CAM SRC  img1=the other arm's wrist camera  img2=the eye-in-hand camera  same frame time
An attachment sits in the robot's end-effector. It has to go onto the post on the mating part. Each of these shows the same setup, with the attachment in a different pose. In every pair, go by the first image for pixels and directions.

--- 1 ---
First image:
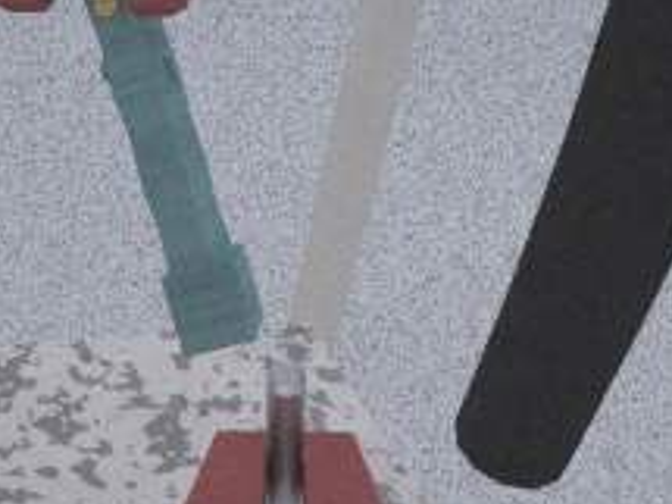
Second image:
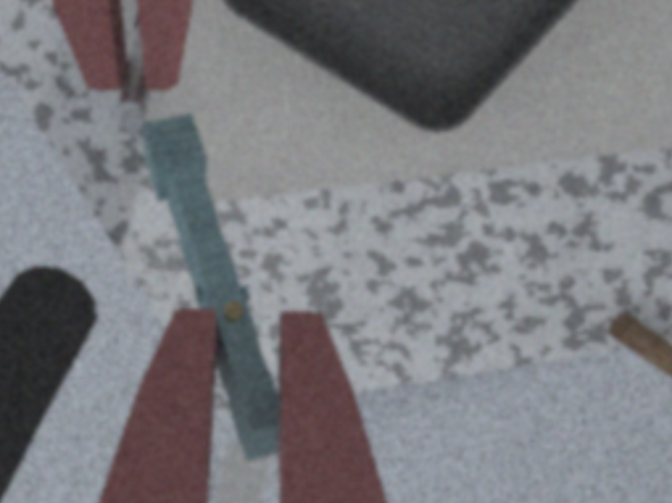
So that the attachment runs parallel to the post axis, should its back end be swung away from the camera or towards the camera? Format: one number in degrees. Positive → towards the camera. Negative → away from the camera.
21

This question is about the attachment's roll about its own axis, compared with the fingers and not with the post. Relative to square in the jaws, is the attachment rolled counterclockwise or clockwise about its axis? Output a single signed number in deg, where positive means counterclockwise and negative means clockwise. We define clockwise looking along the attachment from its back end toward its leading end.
-2

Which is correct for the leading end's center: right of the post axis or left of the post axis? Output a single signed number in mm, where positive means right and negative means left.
-8

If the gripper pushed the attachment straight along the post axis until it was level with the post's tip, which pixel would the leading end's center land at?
(226, 372)

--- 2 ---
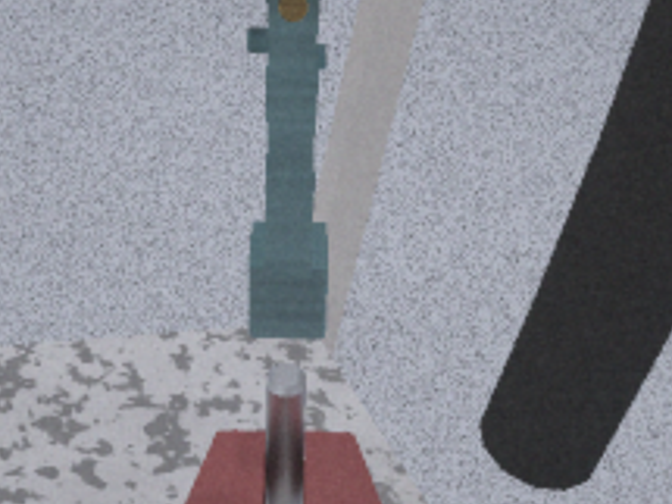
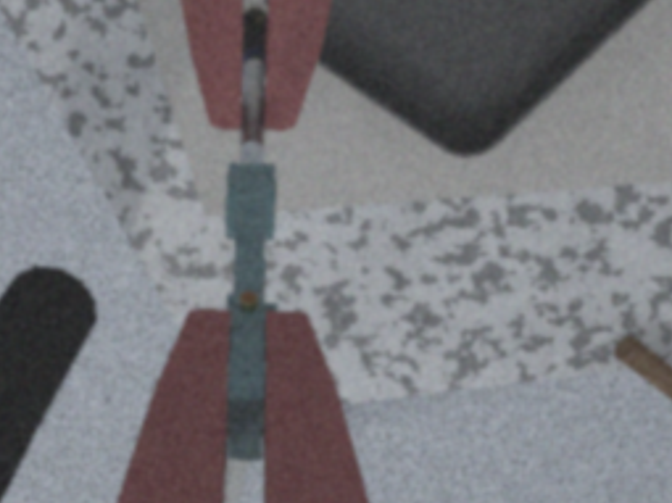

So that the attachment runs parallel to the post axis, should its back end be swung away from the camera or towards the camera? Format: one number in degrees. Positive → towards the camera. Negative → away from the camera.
0

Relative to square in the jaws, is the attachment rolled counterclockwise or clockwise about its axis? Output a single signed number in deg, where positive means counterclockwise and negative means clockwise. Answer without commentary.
0

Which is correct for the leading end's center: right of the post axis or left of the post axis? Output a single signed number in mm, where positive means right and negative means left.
0

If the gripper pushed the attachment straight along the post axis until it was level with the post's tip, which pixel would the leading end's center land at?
(286, 374)

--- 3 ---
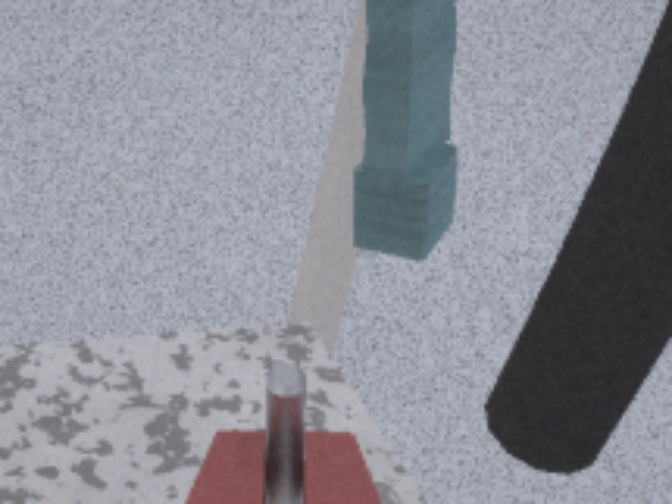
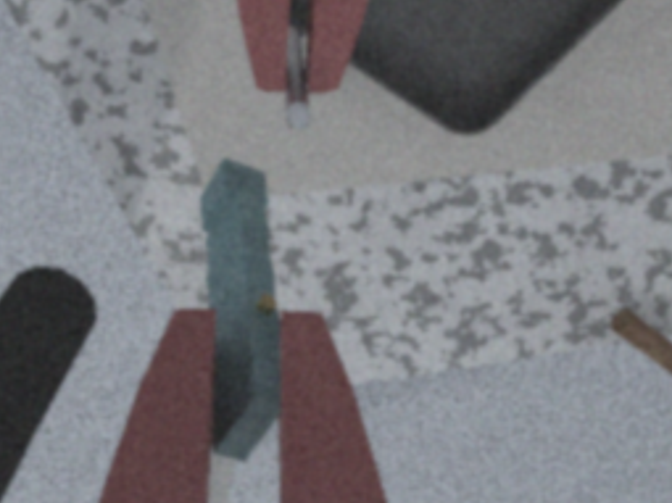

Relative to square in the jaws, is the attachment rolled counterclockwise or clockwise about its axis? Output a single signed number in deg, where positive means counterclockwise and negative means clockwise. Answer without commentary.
-25

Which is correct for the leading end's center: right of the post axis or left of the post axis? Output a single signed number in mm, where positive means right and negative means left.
15

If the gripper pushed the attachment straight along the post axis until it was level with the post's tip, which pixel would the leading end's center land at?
(393, 361)

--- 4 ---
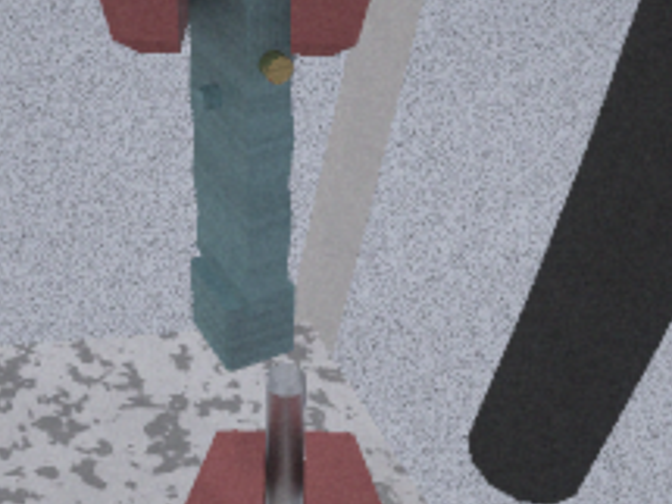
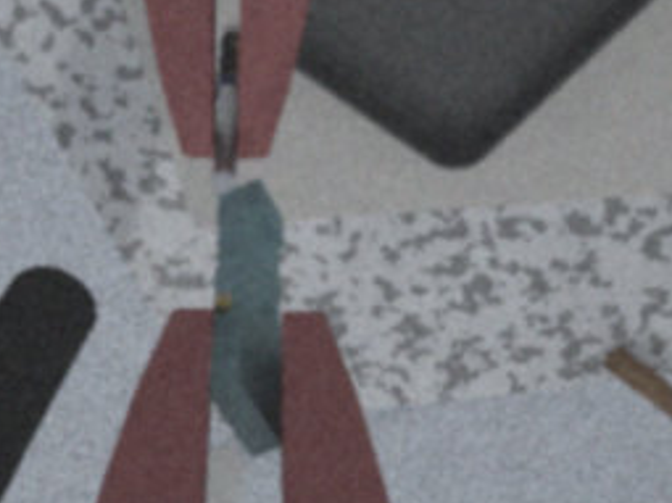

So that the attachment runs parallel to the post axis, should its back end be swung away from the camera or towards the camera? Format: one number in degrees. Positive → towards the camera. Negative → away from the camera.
-7

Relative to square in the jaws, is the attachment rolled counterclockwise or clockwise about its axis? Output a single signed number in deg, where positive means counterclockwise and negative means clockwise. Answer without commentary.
29

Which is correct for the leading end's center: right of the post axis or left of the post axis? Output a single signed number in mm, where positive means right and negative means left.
-6

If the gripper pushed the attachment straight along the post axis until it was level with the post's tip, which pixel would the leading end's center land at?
(242, 369)
